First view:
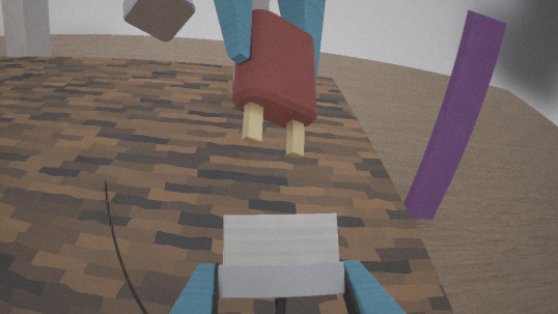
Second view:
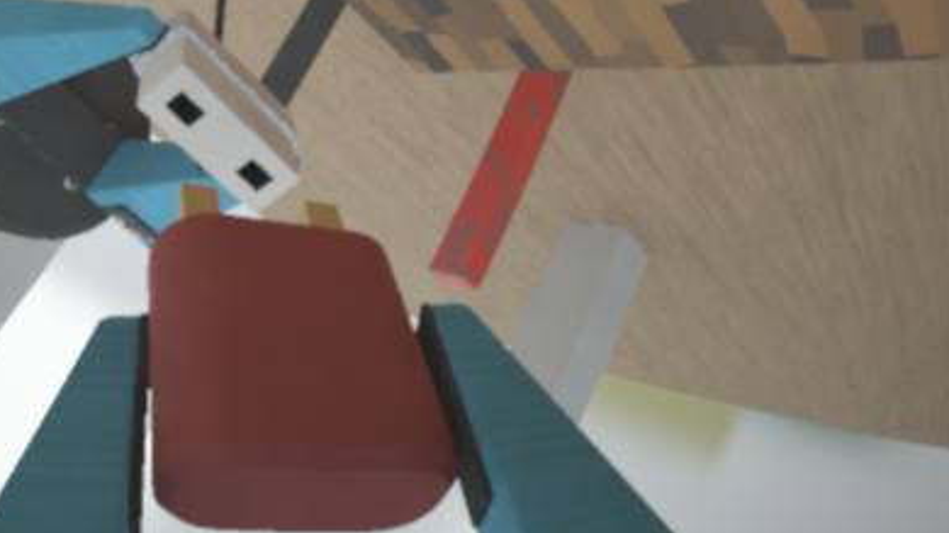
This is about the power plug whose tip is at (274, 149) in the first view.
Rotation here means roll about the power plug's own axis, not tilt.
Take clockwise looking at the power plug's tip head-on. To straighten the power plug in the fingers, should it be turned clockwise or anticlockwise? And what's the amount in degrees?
clockwise, 14°
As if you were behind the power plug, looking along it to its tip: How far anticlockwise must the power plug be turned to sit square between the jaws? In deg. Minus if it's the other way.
14
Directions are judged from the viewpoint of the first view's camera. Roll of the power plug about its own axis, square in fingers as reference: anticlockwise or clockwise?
anticlockwise
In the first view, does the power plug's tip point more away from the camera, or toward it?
toward
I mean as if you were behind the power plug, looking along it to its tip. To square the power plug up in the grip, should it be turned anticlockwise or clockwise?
anticlockwise
